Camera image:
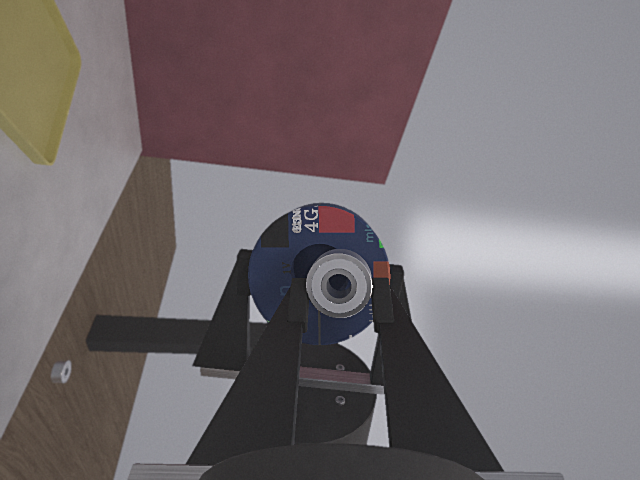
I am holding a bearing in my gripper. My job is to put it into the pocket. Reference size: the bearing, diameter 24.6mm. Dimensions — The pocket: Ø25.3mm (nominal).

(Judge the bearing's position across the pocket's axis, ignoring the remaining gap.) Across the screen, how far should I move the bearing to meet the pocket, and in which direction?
8.6 mm to the left

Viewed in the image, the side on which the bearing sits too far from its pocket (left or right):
Right

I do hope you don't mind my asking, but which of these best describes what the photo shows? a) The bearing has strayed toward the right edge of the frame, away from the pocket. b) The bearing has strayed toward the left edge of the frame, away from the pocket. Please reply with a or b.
a
